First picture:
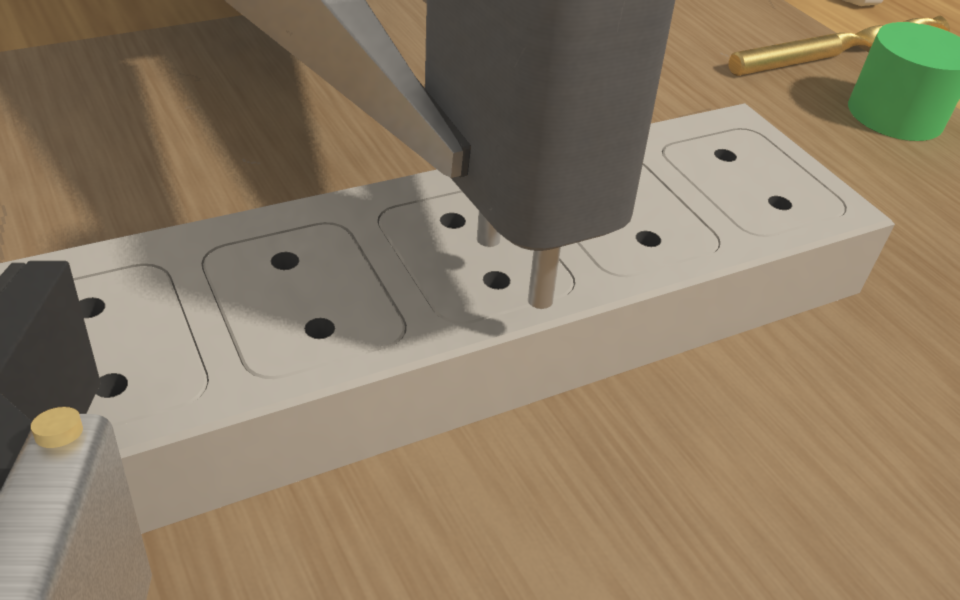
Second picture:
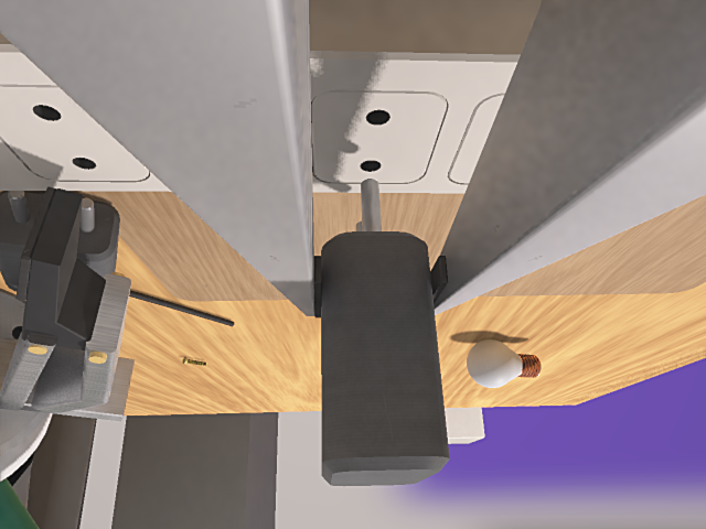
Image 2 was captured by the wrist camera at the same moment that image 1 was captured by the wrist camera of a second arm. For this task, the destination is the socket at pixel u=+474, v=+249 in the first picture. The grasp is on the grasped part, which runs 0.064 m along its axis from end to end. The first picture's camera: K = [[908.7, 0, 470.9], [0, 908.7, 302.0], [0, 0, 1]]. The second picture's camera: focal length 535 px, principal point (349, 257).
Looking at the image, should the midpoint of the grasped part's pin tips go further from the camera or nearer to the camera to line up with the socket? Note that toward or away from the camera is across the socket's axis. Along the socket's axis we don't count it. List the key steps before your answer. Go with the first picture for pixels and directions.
The first picture: tip at (513, 271), socket at (474, 249)
The second picture: tip at (366, 204), socket at (374, 143)
Let g be the gap along the axis, d the offset away from the first picture's camera, and s the offset to the right in the first picture
s ≈ 7.7 mm
In the first picture it looks -3.1 mm out along the axis: 0.77 g + 0.64 d - 0.02 s = -3.1
In the second picture it looks 14.9 mm out along the axis: 0.82 g - 0.44 d + 0.36 s = 14.9
Solving: g = 7.5 mm, d = -13.6 mm
=> further

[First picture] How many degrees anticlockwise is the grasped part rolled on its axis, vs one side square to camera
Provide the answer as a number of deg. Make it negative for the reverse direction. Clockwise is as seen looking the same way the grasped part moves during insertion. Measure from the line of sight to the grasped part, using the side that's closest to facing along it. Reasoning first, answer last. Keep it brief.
Across its tip, its midline runs from (502, 274) to (523, 268)
Square to the camera, that would run from (501, 270) to (524, 272)
So it's rolled about 32° anticlockwise
=> 32

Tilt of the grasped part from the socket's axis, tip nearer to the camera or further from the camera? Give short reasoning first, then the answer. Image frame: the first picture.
If it were straight, the grasped part would be seen about 49° from end-on
It's seen about 53° from end-on
Its back end leans 53 - 49 = 4° further from the camera, so its tip points nearer to the camera
=> nearer

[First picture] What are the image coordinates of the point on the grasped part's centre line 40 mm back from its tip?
(535, 57)

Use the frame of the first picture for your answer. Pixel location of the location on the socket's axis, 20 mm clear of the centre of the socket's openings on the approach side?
(483, 163)

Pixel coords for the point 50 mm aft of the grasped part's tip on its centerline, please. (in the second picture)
(375, 405)

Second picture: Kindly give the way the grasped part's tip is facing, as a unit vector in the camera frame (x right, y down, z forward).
[-0.03, -0.89, 0.45]

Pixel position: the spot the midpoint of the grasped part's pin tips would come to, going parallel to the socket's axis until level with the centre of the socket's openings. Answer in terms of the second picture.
(365, 178)

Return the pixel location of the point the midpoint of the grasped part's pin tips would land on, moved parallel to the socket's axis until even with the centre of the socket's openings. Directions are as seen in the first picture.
(508, 302)

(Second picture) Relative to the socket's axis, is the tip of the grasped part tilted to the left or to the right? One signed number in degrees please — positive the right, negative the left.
0

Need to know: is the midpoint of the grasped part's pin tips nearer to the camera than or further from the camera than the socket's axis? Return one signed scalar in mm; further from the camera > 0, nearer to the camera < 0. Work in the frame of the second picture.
15.4

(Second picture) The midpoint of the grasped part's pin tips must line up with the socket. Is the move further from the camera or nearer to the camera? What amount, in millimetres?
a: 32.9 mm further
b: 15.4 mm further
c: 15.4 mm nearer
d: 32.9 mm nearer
c

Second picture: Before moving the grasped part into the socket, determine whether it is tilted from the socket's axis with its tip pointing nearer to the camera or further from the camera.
further

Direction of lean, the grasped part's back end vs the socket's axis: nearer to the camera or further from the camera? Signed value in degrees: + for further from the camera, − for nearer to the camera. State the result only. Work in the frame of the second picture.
-4
